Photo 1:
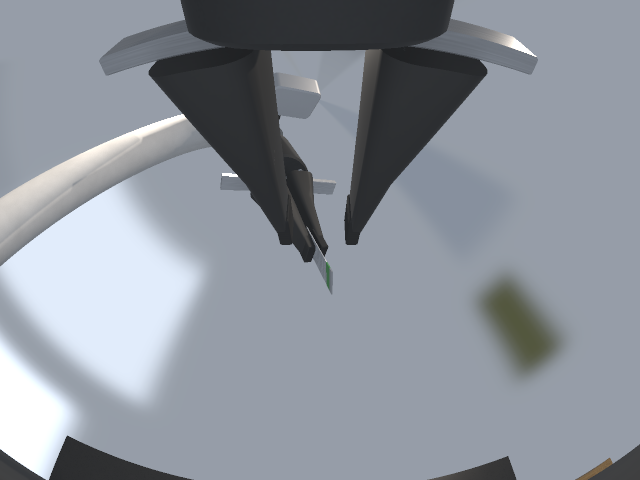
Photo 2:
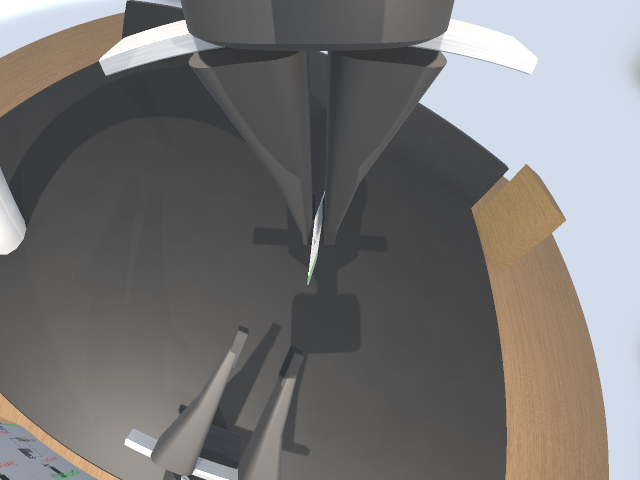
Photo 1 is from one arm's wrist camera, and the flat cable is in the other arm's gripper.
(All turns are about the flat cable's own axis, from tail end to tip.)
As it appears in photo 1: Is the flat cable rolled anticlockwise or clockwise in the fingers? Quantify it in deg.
Anticlockwise, 14 degrees
